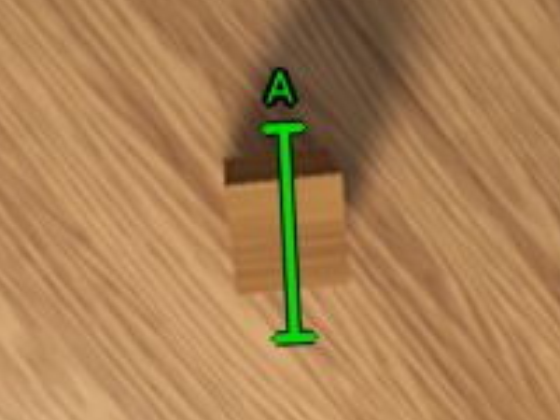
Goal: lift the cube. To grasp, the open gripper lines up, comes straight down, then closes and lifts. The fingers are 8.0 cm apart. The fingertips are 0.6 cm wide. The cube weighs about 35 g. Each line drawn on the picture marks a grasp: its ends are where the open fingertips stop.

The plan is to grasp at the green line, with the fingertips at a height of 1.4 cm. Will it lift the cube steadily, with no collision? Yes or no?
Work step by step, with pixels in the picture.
Open fingertips: [283, 128] and [294, 337]
Way in: clear.
The fingers overlap it by 2.5 cm from their tips.
Width at the pads: 3.8 cm
Once gripped, the pads press on it head-on.
Weight: about 35 g
Center of mass: [283, 218], 0.2 cm horizontally from the middle of where it's gripped
The pads can hold that.
Answer: Yes
